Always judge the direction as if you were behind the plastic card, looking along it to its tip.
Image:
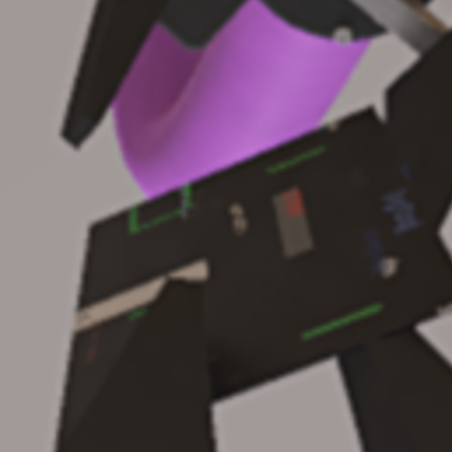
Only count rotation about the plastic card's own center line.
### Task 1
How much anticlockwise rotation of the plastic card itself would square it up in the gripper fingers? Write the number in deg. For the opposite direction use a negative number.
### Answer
-28

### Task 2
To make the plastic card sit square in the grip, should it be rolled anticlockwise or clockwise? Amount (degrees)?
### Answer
clockwise, 28°
